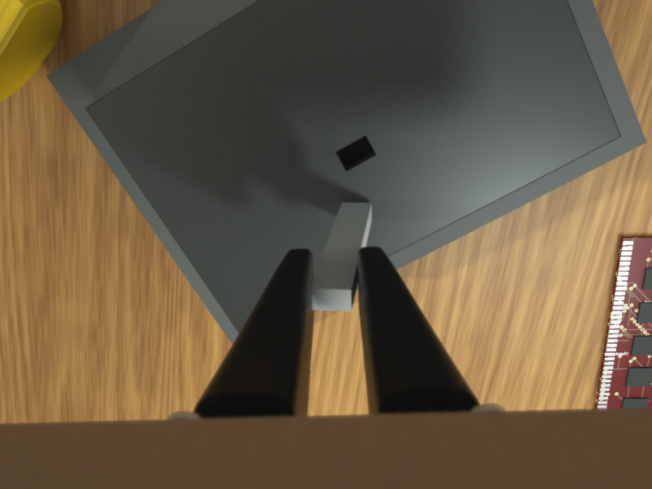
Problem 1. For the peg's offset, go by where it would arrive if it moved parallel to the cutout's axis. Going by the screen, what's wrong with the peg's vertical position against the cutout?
It's low

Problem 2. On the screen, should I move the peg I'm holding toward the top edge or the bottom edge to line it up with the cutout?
top

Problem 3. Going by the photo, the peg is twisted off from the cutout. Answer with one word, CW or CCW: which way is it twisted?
CW

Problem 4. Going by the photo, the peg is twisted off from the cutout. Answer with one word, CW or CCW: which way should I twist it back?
CCW

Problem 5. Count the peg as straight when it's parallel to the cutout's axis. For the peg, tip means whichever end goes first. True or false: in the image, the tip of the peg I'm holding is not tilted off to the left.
True

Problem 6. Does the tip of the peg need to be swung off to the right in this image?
No.

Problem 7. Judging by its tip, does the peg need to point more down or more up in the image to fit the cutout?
down
